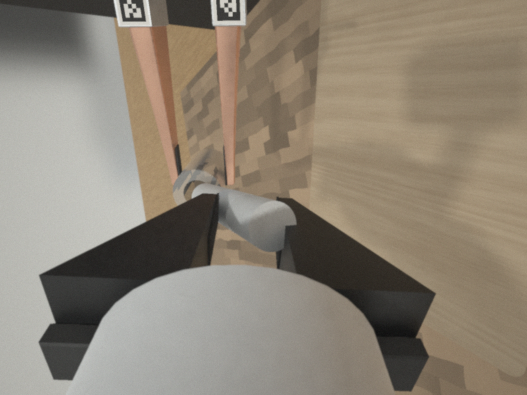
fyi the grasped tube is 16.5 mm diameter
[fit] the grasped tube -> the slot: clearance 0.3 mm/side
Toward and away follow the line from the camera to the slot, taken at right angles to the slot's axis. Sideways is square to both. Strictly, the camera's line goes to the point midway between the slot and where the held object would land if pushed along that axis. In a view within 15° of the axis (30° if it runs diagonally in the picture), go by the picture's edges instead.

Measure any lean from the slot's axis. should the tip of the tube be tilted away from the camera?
no

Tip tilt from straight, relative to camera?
21° away from the camera.

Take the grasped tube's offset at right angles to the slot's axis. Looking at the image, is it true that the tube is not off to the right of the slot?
No

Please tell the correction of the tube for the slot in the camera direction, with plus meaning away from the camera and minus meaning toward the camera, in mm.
+3.0 mm

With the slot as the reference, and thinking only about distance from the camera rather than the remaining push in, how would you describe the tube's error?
Closer to the camera than the target

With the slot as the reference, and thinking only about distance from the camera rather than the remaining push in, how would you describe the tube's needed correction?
Further from the camera

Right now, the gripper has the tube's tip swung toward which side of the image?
Left
